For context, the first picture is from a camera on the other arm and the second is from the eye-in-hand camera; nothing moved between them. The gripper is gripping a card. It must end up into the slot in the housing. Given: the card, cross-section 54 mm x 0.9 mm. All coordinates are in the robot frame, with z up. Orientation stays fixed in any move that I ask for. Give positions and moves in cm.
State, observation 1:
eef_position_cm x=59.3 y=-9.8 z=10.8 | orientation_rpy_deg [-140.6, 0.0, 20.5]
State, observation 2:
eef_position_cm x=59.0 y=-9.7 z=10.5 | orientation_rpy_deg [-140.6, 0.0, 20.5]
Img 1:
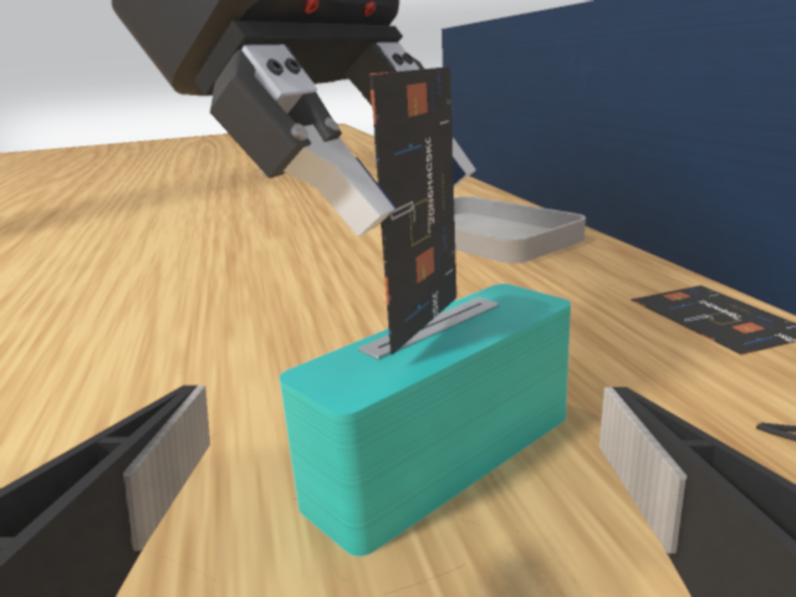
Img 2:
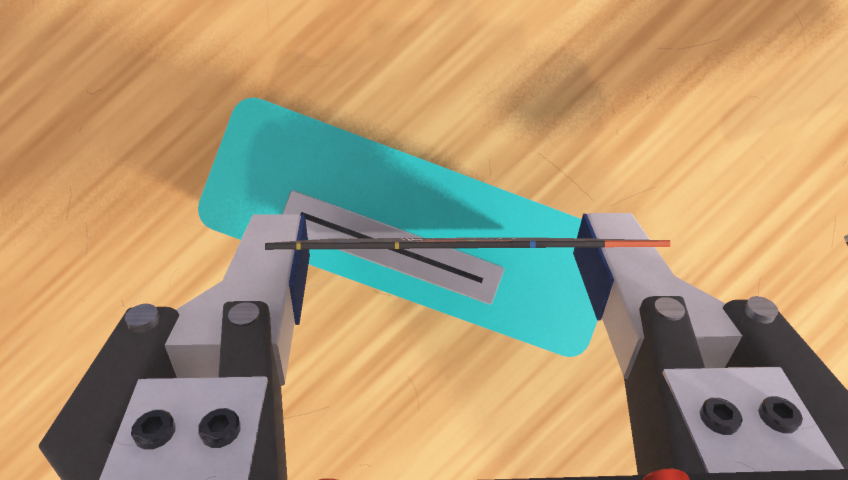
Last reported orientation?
[-140.6, 0.0, 20.5]
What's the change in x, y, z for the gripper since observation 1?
x=-0.3 y=0.1 z=-0.3
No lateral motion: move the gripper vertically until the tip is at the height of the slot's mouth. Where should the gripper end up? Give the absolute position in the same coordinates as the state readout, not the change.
x=59.0 y=-9.7 z=10.1
